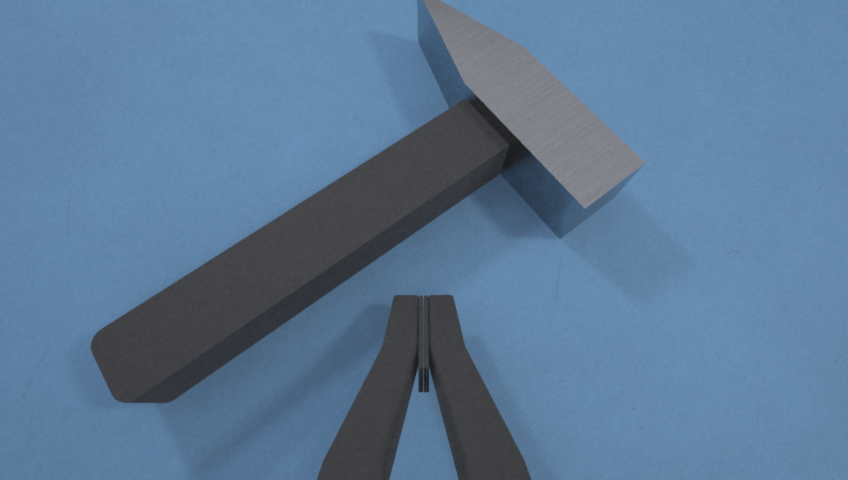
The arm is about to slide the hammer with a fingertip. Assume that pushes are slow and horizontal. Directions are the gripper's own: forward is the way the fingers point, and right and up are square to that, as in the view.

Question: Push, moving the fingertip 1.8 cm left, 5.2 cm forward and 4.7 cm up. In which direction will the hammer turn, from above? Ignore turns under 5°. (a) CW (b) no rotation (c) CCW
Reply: a

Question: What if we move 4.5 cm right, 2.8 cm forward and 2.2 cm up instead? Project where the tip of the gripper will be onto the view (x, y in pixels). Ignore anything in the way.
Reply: (538, 217)

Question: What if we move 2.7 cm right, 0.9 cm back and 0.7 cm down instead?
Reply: (501, 338)

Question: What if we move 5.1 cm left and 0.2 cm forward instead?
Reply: (281, 303)
